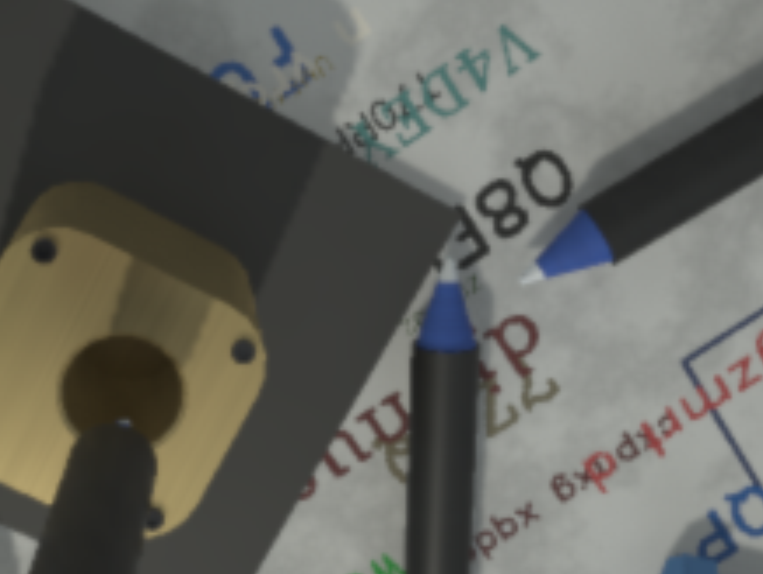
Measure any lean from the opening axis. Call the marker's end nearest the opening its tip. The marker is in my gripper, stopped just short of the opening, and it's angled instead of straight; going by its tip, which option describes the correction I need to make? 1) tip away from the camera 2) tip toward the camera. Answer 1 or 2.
1

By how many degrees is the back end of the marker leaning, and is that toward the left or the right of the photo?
3°, toward the left.

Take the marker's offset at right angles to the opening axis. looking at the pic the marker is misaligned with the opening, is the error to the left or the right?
to the right

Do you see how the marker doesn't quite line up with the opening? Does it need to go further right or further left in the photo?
It needs to go further left.

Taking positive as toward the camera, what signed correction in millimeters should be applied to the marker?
+4.5 mm
